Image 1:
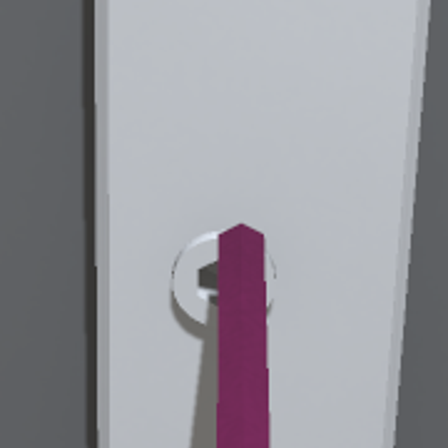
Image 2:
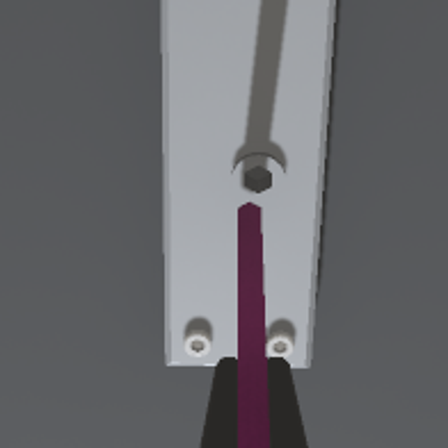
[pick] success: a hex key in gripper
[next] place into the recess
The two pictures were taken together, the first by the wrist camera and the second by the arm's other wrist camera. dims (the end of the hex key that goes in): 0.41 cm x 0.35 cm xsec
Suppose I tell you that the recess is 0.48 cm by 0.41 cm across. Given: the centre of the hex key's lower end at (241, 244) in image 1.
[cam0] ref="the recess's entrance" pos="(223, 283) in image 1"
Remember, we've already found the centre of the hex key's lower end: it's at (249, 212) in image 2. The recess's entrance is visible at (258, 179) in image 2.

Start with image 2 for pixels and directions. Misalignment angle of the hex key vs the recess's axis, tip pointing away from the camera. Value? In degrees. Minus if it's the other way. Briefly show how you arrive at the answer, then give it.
If it were straight, the hex key would be seen about 26° from end-on
It's seen about 26° from end-on
Its back end leans 26 - 26 = 0°
So: 0
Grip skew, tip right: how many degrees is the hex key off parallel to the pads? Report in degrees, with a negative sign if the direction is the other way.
0
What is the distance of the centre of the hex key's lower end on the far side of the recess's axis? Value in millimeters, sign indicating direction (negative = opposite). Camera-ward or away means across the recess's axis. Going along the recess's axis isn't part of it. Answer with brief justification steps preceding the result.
Image 2: tip at (249, 212), recess at (258, 179)
Image 1: tip at (241, 244), recess at (223, 283)
Let g be the gap along the axis, d the offset away from image 2's camera, and s the offset to the right in image 2
s ≈ -1.4 mm
In image 2 it looks 5.0 mm out along the axis: 0.41 g + 0.91 d + 0.01 s = 5.0
In image 1 it looks -2.9 mm out along the axis: 0.5 g - 0.87 d + 0.02 s = -2.9
Solving: g = 2.2 mm, d = 4.5 mm
So: 4.5
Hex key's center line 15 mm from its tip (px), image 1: (242, 347)
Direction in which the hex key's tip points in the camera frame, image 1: [0.00, -0.59, 0.81]
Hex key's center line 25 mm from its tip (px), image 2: (251, 294)
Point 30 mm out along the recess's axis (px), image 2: (261, 274)
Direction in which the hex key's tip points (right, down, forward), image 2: [0.00, -0.54, 0.84]
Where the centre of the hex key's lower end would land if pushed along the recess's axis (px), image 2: (249, 206)
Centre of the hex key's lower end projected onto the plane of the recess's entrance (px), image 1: (241, 231)
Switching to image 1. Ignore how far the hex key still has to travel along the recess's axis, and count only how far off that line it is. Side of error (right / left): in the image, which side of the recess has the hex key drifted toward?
Right
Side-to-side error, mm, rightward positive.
1.4 mm
